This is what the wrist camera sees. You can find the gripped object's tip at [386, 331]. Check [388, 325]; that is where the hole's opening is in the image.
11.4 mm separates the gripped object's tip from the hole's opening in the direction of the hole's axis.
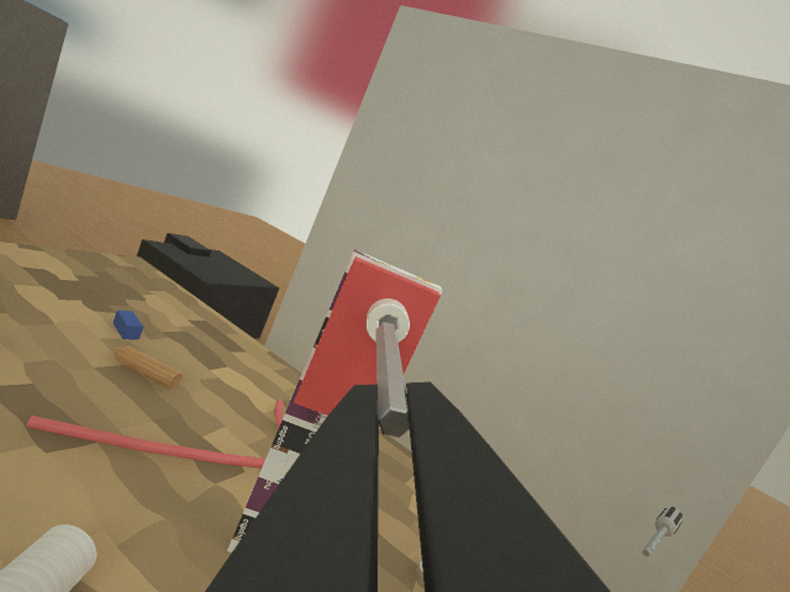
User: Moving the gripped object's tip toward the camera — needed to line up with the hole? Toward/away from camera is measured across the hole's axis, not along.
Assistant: no

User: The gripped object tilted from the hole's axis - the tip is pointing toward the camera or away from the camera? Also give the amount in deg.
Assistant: 0 deg

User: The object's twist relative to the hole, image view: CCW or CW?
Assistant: CCW

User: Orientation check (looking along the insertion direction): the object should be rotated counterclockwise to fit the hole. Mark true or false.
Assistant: False

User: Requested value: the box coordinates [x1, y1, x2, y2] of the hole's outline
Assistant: [378, 315, 397, 335]

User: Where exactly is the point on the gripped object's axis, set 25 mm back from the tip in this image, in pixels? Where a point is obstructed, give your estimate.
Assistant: [388, 354]

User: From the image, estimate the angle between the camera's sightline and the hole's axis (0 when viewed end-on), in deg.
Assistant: 16 deg

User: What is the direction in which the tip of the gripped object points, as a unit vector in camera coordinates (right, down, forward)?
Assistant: [-0.04, -0.21, 0.98]

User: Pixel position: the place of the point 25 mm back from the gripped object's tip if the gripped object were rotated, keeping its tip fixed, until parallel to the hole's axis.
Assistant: [388, 354]

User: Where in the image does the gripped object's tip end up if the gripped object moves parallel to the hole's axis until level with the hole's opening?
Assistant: [385, 323]
